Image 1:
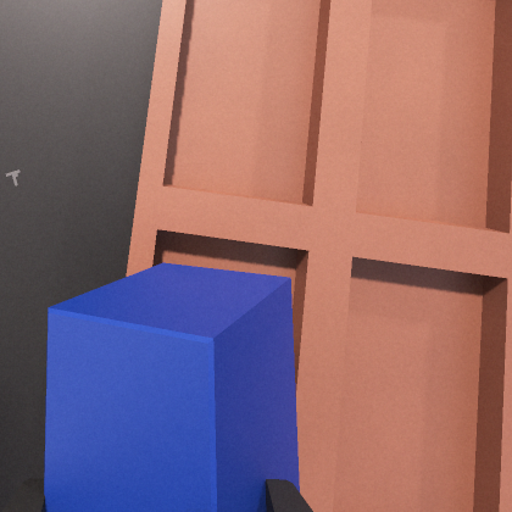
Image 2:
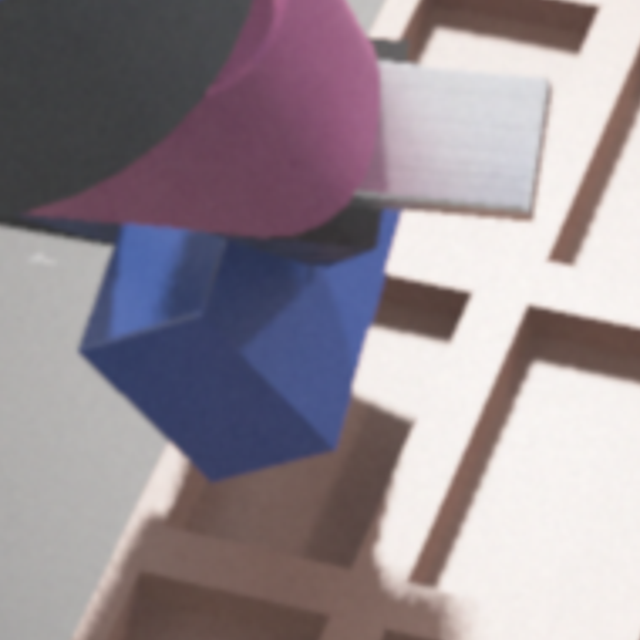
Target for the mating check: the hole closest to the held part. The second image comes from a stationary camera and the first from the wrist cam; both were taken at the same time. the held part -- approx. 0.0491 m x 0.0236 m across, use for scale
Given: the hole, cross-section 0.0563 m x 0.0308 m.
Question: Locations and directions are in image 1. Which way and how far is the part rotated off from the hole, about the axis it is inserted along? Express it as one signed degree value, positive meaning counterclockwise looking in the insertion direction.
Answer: +8°
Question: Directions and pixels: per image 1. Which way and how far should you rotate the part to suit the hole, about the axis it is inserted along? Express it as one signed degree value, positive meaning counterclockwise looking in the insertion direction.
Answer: -8°
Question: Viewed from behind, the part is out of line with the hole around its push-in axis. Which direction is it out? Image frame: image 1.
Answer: Counterclockwise
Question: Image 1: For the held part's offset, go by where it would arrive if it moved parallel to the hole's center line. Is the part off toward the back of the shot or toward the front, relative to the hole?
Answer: Toward the front
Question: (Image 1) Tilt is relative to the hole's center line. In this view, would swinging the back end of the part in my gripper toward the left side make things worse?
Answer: Yes
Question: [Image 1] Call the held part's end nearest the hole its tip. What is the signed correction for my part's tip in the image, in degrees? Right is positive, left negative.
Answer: -28°
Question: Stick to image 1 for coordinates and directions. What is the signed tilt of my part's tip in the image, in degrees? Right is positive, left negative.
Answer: 28°
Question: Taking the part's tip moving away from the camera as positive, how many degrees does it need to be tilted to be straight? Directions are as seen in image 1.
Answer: -8°
